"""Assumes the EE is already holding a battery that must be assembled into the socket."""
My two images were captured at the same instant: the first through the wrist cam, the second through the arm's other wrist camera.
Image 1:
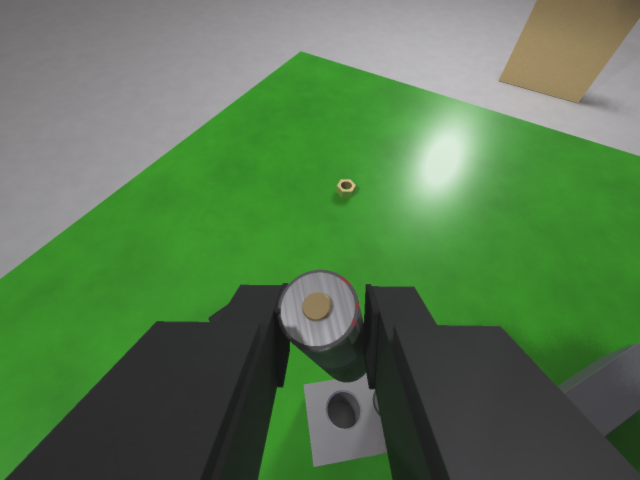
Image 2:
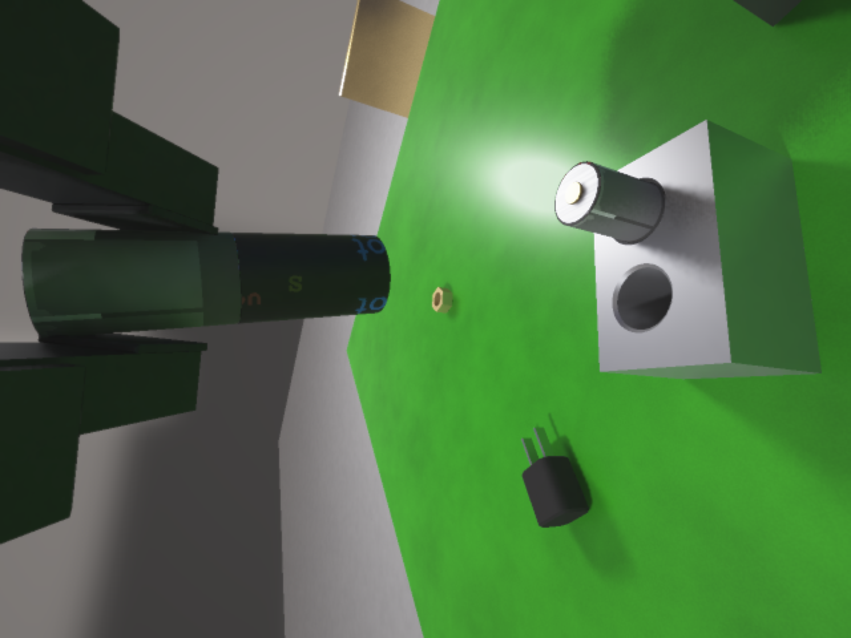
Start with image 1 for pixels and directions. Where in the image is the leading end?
[346, 356]

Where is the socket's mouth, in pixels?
[343, 409]

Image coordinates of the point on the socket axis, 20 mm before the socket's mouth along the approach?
[346, 404]

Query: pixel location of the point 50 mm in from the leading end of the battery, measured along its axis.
[329, 327]

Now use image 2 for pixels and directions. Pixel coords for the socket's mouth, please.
[640, 298]

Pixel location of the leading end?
[374, 274]

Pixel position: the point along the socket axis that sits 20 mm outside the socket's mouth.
[596, 289]

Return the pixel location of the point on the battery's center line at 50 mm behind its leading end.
[159, 280]

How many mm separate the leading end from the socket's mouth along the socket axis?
91.1 mm

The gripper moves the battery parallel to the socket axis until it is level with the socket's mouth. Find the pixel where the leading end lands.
[618, 314]

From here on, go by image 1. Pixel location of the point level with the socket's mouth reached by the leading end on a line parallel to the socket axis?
[335, 395]

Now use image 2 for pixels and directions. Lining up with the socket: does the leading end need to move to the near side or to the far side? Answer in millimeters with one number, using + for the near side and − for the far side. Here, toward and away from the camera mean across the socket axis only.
+7.3

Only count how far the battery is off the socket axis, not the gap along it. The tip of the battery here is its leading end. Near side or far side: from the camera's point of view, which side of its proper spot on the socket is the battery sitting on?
Far side

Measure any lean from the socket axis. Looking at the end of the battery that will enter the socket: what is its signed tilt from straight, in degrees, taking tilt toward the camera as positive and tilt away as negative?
-8°

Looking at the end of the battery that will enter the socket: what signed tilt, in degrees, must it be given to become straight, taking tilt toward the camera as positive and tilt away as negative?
8°

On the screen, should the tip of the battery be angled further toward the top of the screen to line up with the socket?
No

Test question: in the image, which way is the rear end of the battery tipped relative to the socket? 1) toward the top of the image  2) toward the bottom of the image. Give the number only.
2
